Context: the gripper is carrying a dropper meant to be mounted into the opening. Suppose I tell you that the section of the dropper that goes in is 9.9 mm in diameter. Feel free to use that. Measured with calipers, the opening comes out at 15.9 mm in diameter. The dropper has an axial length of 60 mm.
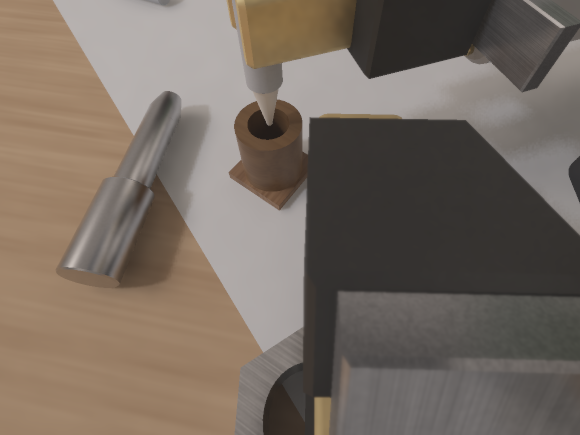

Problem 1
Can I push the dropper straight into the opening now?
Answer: Yes. It's lined up and straight, so push it straight in.
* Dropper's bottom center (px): (269, 123)
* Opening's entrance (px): (268, 123)
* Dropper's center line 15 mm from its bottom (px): (266, 95)
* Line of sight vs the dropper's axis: 41°
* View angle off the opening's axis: 41°
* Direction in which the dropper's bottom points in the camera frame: [0.00, 0.63, 0.78]
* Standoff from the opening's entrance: 0 mm
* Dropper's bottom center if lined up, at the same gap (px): (268, 122)
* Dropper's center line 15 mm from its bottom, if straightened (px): (266, 95)
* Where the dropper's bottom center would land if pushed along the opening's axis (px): (269, 123)
